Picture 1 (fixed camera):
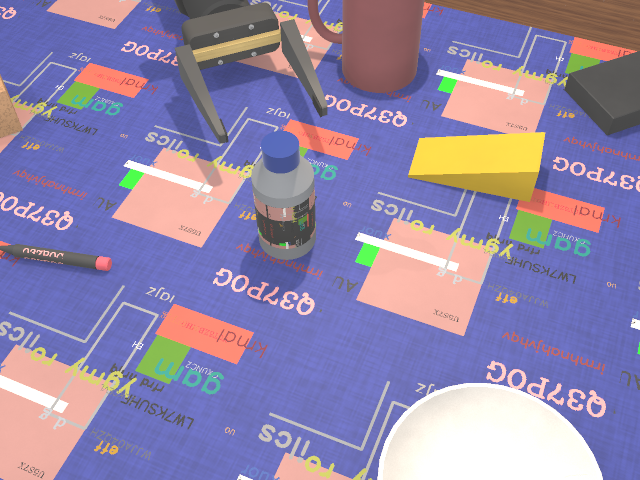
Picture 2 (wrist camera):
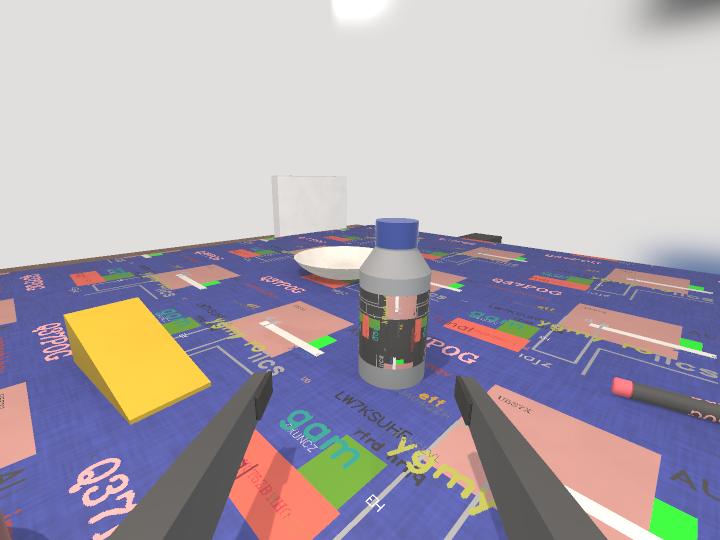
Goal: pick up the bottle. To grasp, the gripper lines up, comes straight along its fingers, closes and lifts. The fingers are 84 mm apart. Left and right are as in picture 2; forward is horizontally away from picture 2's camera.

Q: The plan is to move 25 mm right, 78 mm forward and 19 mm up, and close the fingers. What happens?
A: It's held firmly, and lifts cleanly.

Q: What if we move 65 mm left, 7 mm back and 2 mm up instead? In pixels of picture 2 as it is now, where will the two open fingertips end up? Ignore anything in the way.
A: (121, 384) and (311, 388)

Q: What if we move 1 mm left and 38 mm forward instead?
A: (287, 342) and (434, 345)

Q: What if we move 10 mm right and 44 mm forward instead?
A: (307, 337) and (451, 340)

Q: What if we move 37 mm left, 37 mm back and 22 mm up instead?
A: (132, 387) and (379, 393)

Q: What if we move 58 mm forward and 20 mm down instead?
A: (296, 355) and (427, 358)

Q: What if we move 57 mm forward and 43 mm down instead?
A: (297, 388) and (425, 391)

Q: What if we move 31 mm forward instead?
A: (286, 349) and (439, 352)
